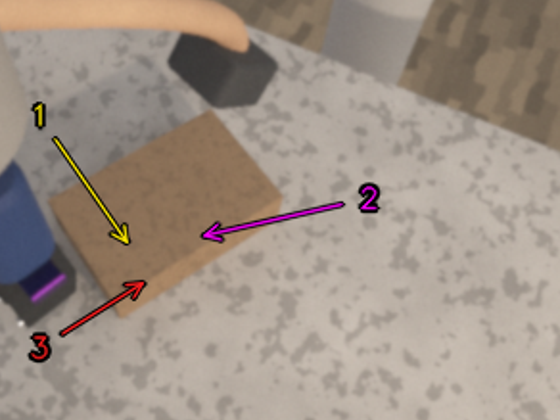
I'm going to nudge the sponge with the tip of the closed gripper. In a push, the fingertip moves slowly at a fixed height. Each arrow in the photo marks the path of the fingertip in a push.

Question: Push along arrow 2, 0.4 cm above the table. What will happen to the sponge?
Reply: It slides, and turns clockwise by about 15° (seen from above).
